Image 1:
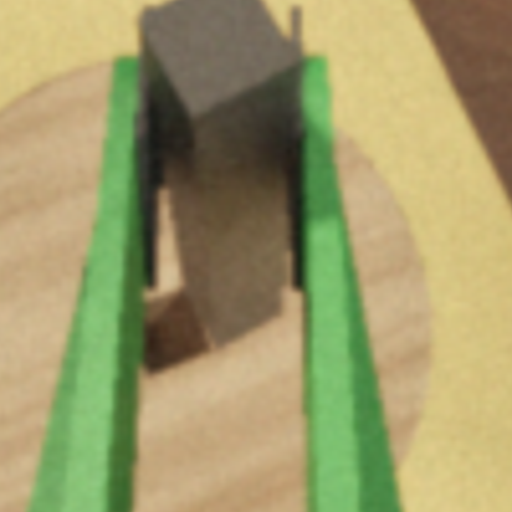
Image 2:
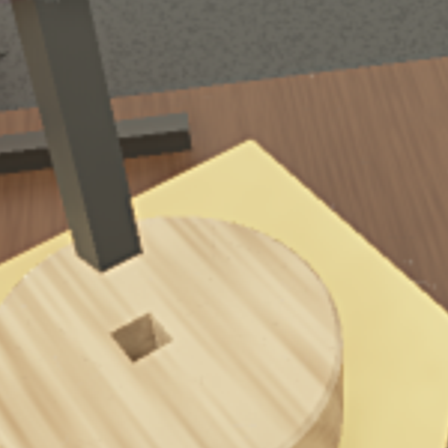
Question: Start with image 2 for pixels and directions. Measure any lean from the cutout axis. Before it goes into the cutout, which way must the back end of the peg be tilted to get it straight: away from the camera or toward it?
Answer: The back end must be tilted 14° toward the camera.
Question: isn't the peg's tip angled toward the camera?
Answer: yes
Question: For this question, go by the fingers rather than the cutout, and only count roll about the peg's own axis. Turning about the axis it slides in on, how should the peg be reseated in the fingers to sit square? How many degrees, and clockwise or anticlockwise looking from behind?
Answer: 29 degrees clockwise
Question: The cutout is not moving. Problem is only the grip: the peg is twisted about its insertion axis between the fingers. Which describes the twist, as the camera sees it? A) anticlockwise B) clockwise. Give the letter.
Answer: A
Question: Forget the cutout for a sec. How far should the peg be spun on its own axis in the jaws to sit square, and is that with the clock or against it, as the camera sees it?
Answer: 29 degrees with the clock
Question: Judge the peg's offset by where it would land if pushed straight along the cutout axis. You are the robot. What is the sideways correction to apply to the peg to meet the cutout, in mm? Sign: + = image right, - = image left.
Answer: +2.4 mm
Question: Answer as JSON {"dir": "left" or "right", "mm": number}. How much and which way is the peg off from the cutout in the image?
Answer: {"dir": "left", "mm": 2.4}
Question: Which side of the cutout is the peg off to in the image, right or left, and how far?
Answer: Left, 2.4 mm
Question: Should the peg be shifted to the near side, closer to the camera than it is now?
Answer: No
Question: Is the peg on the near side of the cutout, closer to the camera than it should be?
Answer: Yes
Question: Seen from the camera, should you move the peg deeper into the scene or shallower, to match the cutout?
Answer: Deeper
